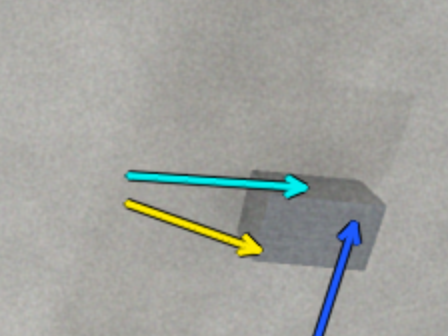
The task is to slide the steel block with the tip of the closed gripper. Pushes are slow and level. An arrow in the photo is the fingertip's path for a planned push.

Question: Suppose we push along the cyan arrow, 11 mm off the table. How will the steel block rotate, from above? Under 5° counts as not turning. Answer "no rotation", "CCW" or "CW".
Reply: CW
